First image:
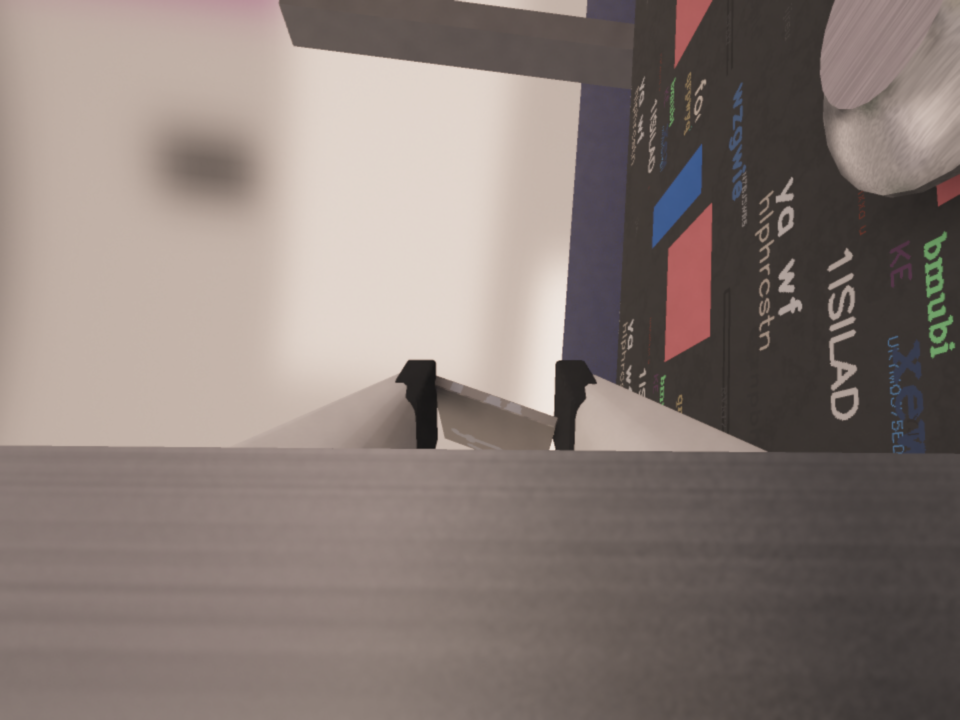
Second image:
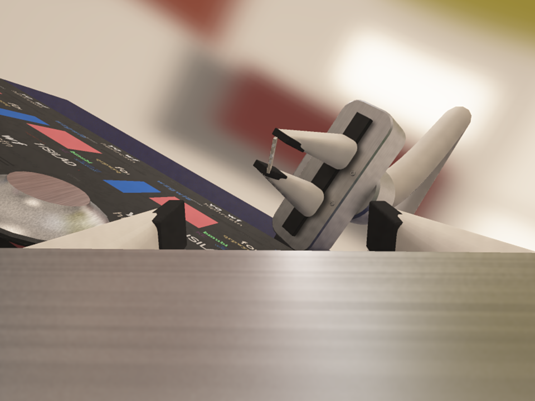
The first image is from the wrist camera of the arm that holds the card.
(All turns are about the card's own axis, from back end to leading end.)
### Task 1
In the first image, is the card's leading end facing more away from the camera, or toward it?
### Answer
Away

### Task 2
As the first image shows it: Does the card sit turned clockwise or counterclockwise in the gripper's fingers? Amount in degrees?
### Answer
20° clockwise

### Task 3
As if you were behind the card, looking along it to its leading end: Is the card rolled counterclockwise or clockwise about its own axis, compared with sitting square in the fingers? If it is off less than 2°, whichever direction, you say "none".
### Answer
Clockwise
